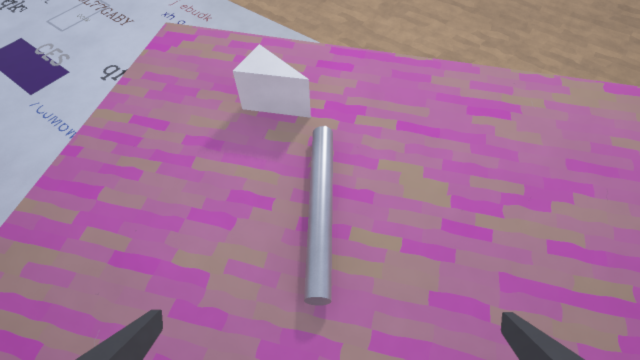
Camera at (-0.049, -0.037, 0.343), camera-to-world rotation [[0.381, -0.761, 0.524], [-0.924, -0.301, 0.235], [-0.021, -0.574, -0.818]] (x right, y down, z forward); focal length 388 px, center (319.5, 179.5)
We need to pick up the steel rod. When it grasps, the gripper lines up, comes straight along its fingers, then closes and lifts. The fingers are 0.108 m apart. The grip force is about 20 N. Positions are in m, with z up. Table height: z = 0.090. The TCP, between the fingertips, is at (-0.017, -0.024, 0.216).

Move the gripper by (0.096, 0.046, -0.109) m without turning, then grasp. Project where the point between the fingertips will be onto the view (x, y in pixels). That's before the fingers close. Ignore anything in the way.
(319, 208)

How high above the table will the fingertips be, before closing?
0.016 m

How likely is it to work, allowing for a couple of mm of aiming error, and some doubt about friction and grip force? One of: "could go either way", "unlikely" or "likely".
unlikely
